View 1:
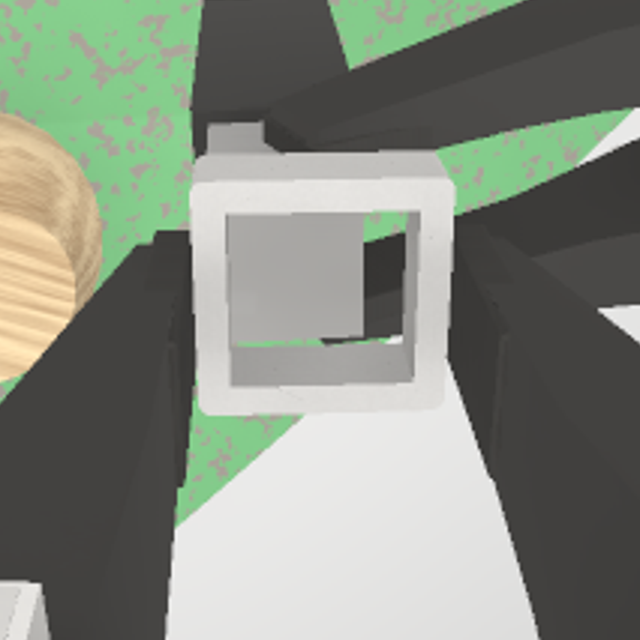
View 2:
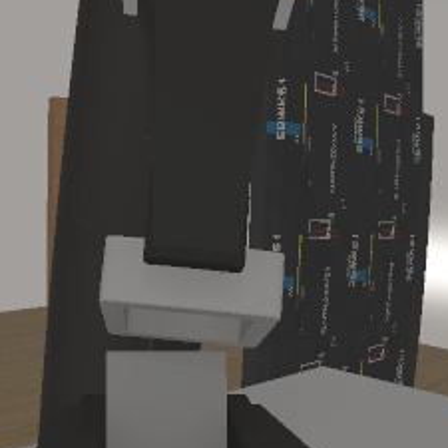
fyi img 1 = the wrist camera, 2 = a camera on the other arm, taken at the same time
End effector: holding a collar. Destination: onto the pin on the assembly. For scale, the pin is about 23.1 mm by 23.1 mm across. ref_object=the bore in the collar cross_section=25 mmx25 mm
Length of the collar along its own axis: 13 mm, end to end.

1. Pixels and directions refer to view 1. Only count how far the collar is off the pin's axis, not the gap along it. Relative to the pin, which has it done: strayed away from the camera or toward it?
toward

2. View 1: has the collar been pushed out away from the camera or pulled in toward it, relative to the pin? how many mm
pulled in toward the camera, 4.1 mm

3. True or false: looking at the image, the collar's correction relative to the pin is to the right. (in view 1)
False

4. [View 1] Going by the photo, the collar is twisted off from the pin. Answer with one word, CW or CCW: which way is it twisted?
CW

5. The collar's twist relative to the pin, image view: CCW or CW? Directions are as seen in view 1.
CW

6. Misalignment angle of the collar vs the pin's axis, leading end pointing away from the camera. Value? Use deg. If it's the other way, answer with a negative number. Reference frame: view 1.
5.9

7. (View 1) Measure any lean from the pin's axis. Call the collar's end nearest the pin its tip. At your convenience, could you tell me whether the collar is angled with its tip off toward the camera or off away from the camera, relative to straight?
Away
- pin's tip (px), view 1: [285, 274]
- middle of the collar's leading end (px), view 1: [317, 266]
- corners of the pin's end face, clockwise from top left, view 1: [202, 208], [362, 200], [363, 336], [213, 344]
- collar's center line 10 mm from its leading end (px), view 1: [321, 294]
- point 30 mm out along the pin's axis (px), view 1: [295, 388]
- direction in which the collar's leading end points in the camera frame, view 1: [0.00, -0.34, 0.94]
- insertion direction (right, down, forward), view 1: [-0.02, -0.43, 0.90]
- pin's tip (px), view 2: [163, 359]
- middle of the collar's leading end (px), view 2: [185, 326]
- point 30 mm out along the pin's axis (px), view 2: [162, 222]
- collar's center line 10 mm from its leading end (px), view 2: [190, 279]
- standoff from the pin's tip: 6.1 mm
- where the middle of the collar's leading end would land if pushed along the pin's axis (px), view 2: [186, 356]
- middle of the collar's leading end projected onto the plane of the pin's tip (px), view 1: [314, 246]
